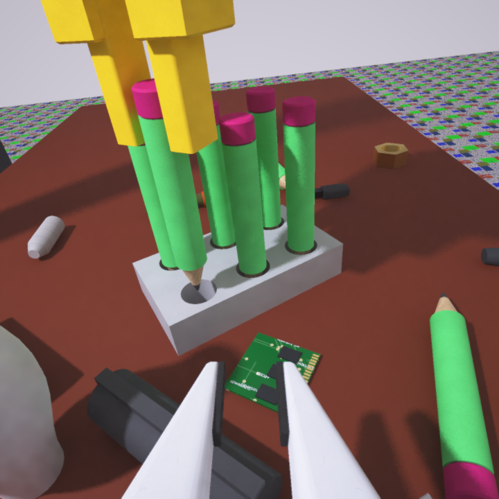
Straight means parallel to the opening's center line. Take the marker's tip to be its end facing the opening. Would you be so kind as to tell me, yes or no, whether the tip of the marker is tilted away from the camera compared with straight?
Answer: Yes
